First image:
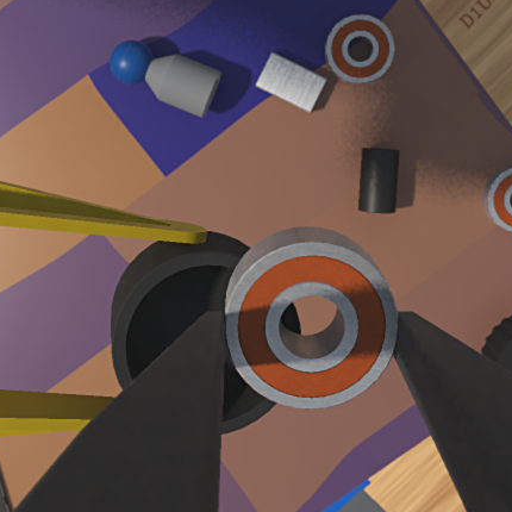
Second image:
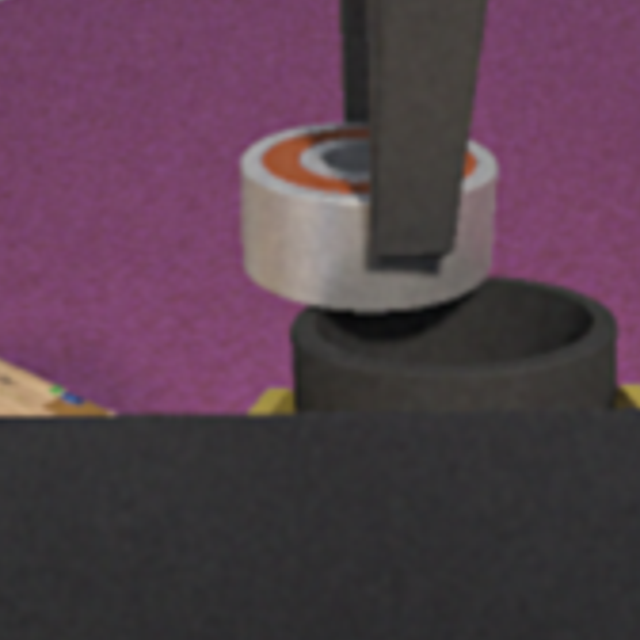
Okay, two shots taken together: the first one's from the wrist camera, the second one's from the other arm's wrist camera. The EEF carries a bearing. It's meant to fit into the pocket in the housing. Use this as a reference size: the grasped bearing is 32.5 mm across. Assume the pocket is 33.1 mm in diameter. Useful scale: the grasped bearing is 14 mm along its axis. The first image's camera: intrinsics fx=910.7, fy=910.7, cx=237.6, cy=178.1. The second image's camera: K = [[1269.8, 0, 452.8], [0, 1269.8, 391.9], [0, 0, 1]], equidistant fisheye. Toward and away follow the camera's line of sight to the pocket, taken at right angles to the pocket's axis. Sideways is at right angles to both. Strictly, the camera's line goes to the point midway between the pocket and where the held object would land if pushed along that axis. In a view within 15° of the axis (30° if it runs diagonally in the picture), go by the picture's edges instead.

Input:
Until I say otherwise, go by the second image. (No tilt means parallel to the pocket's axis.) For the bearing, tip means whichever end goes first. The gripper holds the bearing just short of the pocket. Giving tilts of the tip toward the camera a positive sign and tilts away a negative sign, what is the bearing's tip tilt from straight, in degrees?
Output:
-8°
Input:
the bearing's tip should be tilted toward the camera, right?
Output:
yes
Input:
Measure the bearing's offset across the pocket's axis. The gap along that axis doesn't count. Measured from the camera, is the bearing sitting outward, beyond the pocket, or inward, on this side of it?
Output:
Outward
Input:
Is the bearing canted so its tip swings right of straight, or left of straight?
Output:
Left
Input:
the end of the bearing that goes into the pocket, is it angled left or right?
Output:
left
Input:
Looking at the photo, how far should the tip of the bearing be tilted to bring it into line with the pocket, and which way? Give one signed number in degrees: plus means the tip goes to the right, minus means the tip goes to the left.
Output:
3°
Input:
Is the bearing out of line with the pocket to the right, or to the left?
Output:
left
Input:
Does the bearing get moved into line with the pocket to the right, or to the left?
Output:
right
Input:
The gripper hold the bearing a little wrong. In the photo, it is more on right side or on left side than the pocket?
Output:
Left side
